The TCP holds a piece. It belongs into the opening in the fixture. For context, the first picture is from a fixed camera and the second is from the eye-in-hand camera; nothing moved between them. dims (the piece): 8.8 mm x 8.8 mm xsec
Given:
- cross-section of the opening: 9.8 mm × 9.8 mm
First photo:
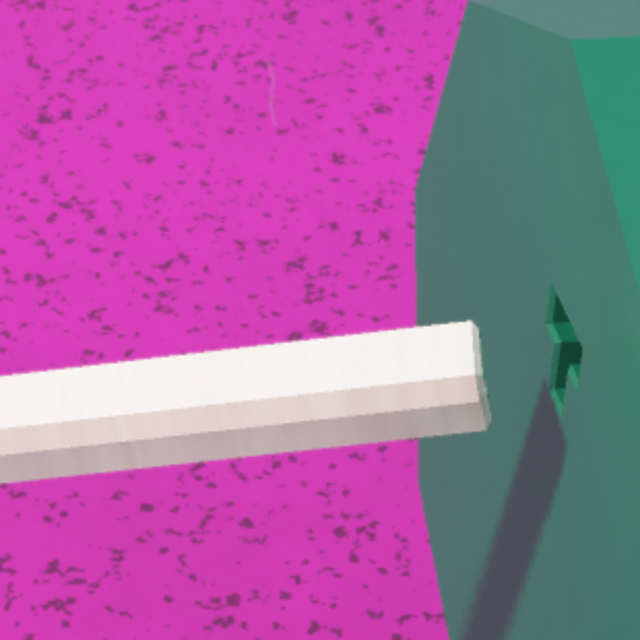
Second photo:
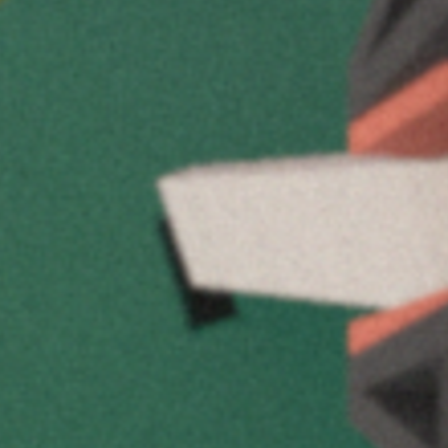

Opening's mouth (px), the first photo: (560, 360)
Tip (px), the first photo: (485, 384)
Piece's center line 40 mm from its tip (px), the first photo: (76, 430)
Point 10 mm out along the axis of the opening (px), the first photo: (459, 366)
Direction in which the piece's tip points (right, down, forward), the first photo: [0.97, -0.14, -0.18]
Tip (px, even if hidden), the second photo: (224, 214)
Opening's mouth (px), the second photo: (232, 257)
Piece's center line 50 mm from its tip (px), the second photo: (426, 213)
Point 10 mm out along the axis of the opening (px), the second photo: (229, 243)
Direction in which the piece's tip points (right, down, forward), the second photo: [-0.18, -0.06, 0.98]
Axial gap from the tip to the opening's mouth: 8.0 mm
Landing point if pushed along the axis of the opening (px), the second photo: (227, 226)
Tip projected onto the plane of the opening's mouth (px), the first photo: (567, 379)
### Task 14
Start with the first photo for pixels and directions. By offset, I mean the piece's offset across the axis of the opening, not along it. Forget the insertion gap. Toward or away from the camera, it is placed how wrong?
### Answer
Too much toward the camera
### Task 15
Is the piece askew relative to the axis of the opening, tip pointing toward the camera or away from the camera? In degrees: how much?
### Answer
Toward, 17°
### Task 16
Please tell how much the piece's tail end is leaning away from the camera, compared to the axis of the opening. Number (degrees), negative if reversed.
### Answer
17
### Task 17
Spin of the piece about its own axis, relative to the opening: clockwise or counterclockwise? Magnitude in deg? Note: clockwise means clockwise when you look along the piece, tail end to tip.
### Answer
Counterclockwise, 3°
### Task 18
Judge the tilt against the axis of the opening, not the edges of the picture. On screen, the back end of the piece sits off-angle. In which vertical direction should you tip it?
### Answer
Up
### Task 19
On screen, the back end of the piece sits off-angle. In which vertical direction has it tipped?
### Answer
Down
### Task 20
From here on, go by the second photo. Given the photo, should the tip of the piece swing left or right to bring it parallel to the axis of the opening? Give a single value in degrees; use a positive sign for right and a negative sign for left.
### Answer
16
